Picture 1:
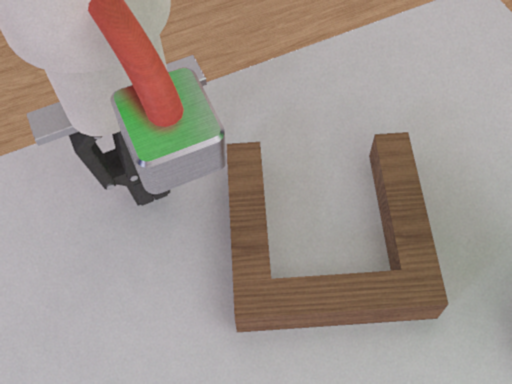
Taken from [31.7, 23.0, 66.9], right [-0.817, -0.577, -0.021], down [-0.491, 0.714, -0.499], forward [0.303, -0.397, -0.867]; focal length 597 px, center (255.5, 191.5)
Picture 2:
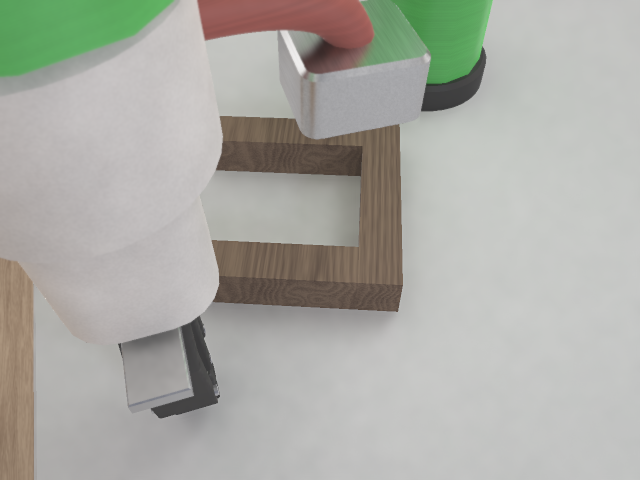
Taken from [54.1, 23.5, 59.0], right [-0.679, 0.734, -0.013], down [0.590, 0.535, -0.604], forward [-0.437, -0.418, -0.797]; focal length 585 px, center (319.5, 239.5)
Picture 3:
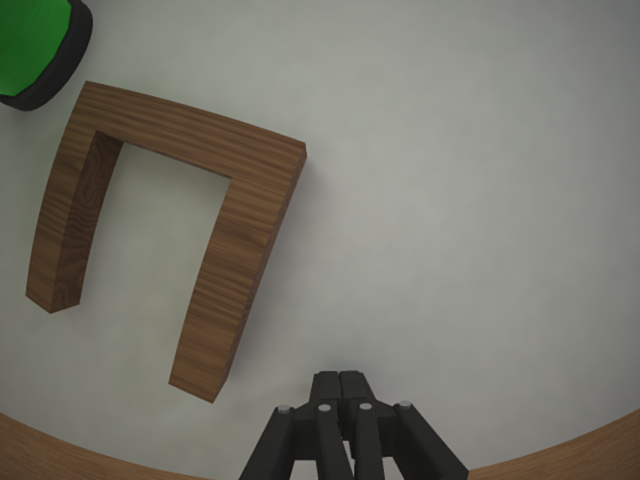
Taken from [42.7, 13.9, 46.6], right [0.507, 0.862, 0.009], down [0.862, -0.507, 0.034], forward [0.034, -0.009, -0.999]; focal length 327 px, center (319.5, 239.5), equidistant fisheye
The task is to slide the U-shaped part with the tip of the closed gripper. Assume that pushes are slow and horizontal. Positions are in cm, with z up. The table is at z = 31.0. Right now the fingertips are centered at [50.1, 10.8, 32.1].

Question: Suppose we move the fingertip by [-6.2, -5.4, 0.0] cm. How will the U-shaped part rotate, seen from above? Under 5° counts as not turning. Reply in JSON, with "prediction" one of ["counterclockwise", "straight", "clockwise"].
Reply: {"prediction": "clockwise"}
